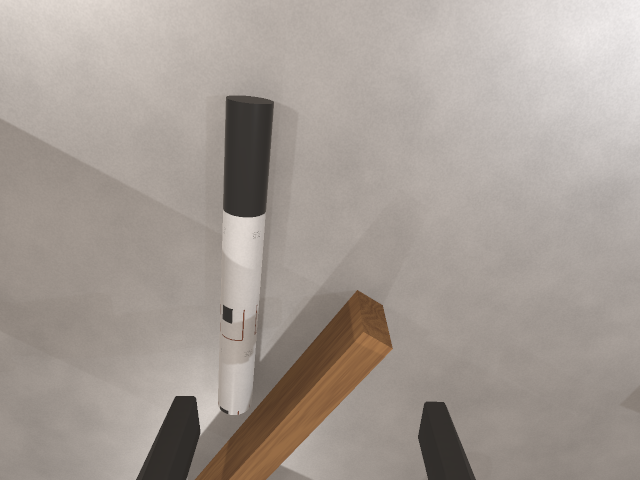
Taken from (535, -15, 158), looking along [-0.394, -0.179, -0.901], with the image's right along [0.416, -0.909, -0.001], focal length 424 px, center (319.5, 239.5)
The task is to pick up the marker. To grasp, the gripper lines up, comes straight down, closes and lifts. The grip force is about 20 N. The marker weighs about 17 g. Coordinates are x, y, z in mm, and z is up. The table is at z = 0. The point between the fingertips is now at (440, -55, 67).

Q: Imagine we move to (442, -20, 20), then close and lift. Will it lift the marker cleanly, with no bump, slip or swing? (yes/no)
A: no
